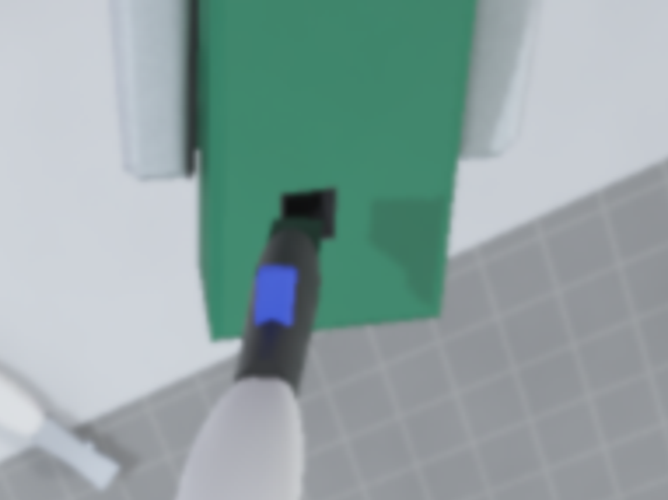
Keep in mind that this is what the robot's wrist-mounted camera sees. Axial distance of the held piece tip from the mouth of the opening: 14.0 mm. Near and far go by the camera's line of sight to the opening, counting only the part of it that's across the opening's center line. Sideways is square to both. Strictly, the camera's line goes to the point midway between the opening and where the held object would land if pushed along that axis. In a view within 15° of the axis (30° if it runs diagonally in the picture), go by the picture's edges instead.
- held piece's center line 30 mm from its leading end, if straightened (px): (352, 451)
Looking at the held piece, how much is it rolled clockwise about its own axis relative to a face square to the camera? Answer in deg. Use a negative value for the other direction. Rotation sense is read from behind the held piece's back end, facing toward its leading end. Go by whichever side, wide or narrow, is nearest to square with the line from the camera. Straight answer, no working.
-6
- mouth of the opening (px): (308, 216)
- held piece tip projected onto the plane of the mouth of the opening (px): (276, 167)
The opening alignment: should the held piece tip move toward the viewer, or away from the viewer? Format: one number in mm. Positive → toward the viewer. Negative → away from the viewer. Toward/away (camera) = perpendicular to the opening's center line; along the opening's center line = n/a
-5.3
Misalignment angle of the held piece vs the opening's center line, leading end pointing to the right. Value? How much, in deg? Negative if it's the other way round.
+12
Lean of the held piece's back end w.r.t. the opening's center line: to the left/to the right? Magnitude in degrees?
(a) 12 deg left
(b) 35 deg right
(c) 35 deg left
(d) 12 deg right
a
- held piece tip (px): (296, 241)
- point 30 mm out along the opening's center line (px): (359, 397)
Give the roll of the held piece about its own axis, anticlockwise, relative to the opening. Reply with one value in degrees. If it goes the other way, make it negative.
-2
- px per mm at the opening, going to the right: 12.5
